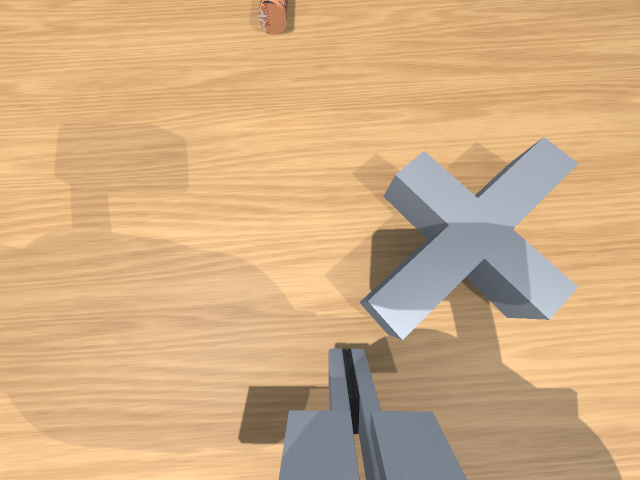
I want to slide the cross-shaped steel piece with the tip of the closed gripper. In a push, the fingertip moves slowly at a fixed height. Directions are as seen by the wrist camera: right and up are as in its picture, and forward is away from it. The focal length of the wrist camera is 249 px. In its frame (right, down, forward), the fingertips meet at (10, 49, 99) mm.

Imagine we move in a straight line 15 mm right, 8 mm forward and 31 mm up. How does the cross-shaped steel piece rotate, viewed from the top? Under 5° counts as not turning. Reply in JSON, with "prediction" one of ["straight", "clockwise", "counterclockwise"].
{"prediction": "clockwise"}

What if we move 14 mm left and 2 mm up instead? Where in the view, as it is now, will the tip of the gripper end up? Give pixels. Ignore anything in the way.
(310, 359)
